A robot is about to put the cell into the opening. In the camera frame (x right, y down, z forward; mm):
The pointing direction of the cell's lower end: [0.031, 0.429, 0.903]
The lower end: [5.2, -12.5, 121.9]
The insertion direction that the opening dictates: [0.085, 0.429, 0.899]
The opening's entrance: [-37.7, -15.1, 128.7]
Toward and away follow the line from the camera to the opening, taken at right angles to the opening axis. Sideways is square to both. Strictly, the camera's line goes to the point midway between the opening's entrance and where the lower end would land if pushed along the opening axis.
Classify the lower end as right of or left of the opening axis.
right
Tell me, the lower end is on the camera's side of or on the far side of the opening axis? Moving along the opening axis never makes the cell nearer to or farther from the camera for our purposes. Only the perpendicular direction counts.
camera's side
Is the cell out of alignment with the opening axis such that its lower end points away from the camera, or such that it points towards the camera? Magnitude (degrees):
1 deg away
